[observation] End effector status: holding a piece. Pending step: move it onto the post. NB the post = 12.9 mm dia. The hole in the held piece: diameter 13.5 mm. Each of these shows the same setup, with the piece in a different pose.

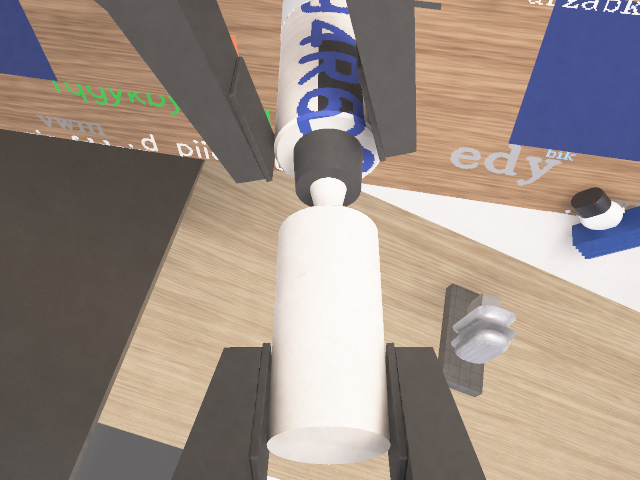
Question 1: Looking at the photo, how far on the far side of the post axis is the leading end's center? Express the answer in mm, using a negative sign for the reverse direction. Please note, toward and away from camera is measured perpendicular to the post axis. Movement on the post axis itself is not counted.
0
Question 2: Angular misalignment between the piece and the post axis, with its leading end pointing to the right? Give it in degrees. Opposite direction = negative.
0
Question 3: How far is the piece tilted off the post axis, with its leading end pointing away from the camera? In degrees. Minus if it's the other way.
0

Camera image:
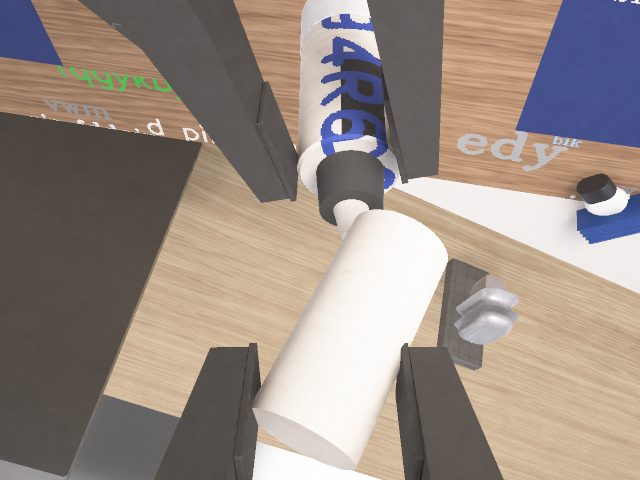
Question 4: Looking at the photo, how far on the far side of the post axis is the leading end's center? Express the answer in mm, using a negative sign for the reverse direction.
-6
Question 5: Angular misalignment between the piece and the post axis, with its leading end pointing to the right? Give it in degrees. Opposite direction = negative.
26

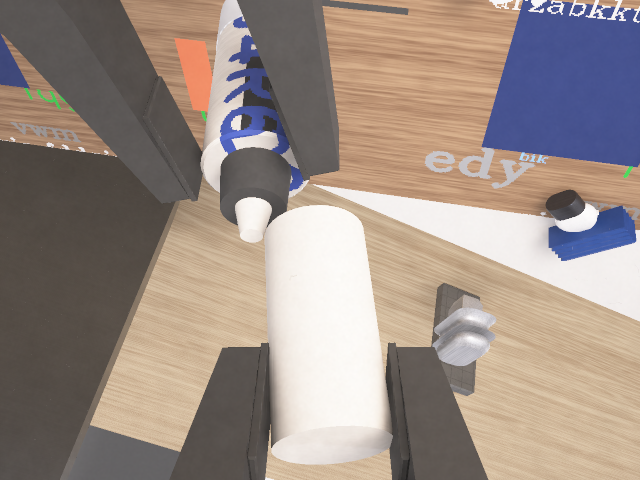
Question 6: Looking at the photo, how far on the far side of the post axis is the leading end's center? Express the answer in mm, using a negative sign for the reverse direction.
-2
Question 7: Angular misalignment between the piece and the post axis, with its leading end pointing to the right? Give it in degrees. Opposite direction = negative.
-4
